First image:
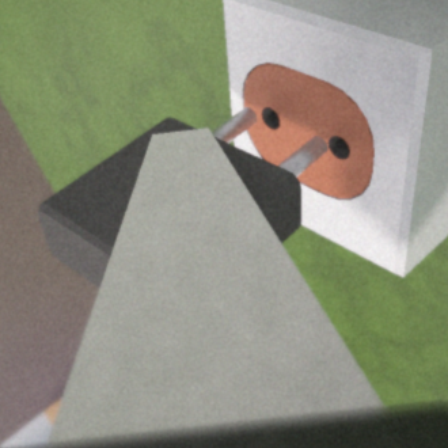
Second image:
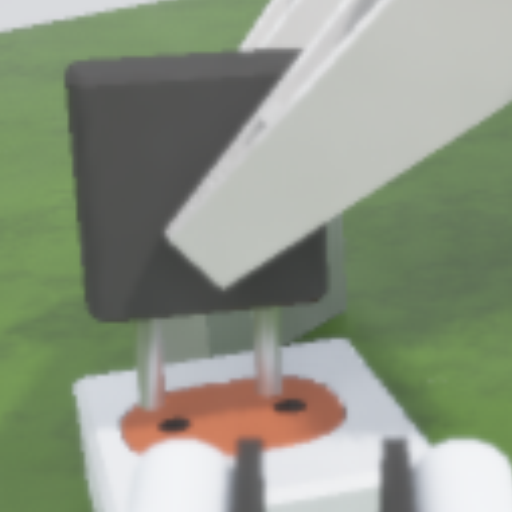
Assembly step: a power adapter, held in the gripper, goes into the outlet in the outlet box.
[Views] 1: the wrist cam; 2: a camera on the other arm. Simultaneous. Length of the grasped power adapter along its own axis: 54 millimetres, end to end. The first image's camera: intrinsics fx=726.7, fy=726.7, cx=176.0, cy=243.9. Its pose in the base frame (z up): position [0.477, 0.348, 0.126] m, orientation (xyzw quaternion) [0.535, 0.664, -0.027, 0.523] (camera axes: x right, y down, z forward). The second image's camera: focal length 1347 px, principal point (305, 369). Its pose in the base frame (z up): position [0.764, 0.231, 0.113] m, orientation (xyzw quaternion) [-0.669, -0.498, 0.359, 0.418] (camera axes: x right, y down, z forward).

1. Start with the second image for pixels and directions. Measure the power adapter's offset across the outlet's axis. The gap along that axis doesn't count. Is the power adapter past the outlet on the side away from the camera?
Yes
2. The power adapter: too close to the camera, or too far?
Too far
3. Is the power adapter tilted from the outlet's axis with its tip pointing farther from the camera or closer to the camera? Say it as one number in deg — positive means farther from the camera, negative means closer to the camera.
0.7
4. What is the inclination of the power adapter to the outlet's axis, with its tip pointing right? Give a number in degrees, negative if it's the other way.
-2.5
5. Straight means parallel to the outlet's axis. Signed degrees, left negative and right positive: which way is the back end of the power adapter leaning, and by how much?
+2.5°
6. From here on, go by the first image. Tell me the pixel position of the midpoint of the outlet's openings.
(303, 132)
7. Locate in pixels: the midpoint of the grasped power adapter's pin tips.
(284, 128)
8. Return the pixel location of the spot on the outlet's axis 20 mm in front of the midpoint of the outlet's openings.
(241, 176)
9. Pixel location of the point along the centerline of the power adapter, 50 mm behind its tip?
(118, 257)
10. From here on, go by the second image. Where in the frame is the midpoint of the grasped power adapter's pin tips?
(211, 399)
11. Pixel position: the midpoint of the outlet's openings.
(232, 415)
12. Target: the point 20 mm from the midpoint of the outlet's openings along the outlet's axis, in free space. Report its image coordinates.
(221, 300)
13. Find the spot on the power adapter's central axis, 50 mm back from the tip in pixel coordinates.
(195, 90)
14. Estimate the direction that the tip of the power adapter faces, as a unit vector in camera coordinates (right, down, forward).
[0.02, 0.92, 0.40]
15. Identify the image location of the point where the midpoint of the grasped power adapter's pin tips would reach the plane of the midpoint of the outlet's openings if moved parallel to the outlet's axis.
(213, 415)
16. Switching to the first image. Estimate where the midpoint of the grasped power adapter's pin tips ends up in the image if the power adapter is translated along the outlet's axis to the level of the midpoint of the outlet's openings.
(293, 122)
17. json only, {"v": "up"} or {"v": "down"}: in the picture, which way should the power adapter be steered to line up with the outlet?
{"v": "down"}
